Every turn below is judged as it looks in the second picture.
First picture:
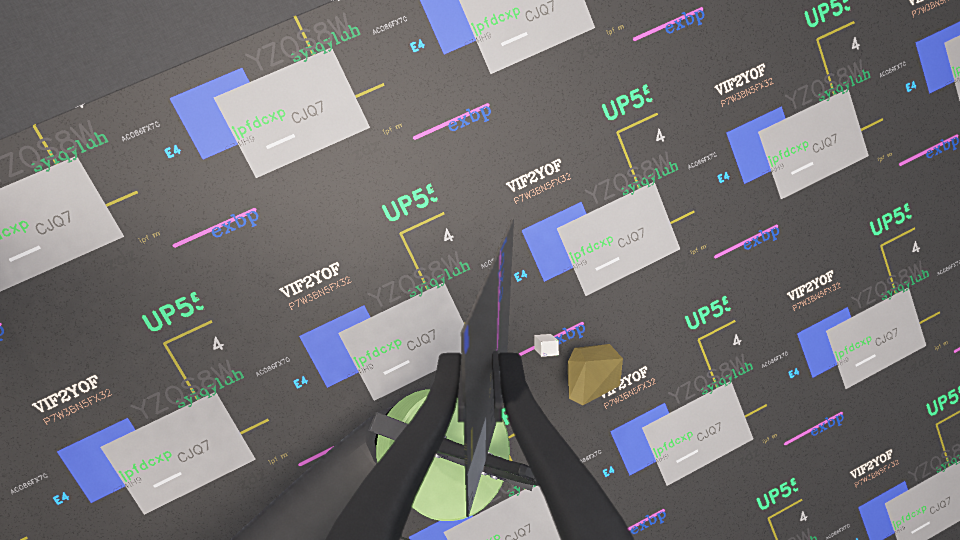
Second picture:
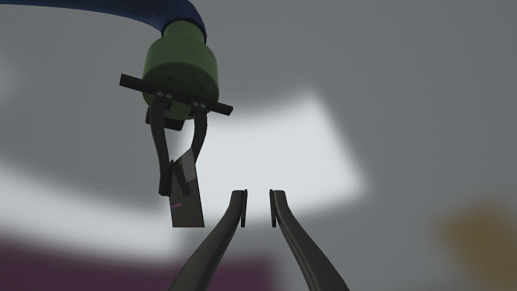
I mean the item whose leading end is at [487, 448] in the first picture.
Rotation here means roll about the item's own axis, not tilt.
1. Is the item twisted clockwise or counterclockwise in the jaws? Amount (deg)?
counterclockwise, 16°
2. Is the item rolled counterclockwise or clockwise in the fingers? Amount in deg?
counterclockwise, 16°
